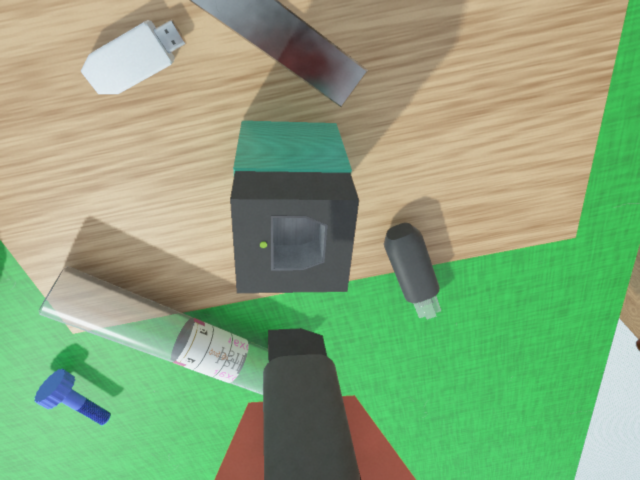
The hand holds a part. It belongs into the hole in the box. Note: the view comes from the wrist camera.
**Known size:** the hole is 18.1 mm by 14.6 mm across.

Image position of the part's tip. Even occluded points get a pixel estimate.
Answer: (295, 354)

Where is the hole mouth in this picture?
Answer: (298, 244)

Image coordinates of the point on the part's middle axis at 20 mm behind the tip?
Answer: (301, 415)

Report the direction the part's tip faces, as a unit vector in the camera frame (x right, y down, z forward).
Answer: [-0.13, -0.45, 0.89]

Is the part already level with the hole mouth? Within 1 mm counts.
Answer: No

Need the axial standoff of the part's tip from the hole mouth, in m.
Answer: 0.0245

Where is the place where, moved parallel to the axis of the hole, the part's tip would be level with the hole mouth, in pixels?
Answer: (292, 292)

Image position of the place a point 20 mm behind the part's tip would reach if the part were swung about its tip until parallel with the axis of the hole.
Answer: (298, 423)

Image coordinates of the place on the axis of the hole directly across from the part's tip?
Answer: (303, 303)

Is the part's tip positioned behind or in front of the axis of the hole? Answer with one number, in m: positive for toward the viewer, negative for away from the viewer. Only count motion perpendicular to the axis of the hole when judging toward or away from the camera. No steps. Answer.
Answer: -0.0186

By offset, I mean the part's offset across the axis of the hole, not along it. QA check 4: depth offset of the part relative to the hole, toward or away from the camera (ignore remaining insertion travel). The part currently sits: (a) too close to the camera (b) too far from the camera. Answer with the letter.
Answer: b

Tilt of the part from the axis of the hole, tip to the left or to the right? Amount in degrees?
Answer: 2.5° left

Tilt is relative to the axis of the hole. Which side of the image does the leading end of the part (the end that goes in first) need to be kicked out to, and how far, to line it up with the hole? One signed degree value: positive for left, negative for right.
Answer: -2.5°

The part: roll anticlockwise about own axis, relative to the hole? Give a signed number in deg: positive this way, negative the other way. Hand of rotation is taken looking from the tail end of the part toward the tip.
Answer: 0.0

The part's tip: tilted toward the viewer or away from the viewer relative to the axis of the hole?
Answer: Away

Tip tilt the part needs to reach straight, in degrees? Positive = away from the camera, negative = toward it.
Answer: -8.6°
